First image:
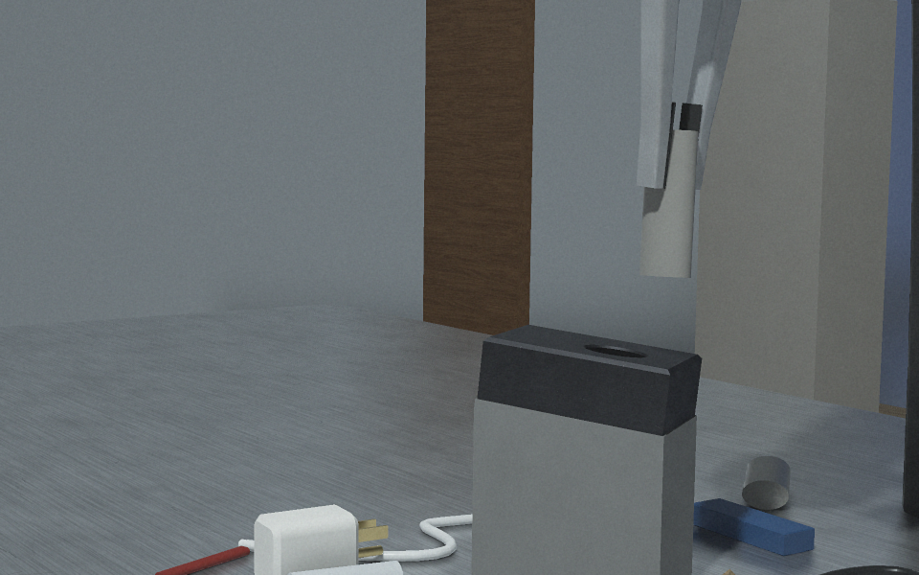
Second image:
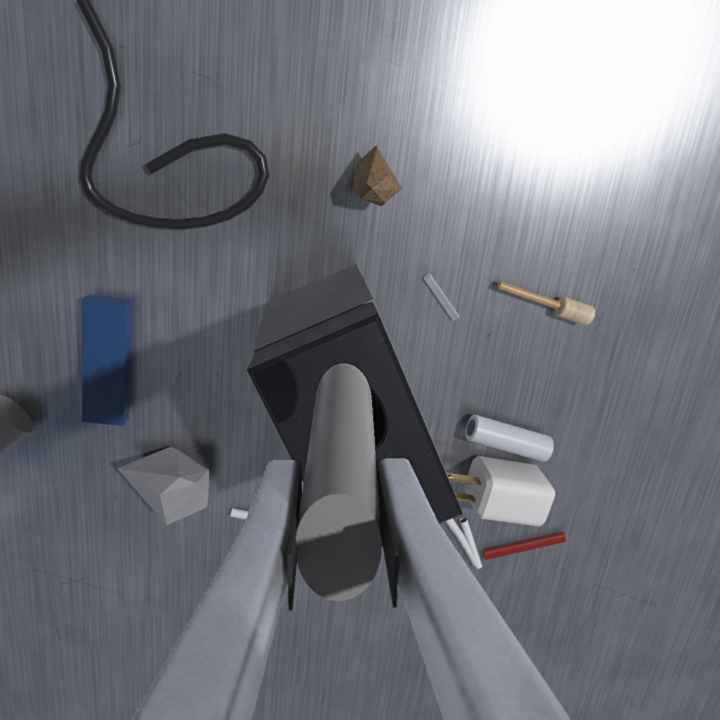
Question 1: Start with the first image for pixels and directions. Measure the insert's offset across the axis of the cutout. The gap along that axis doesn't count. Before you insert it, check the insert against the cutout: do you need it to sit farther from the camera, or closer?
Farther
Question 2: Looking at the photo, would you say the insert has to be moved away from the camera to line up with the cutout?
Yes
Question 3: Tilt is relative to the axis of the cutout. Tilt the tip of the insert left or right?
Left
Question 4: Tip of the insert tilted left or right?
Right
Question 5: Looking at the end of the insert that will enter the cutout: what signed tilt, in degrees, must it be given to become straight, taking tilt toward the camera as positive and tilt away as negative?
-6.5°
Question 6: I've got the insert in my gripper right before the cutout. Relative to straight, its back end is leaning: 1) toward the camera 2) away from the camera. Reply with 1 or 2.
2
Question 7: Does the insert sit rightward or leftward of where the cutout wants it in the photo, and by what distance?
Rightward, 18.6 mm
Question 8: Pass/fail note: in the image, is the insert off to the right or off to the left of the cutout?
Off to the right
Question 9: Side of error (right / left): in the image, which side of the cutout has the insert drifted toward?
Right
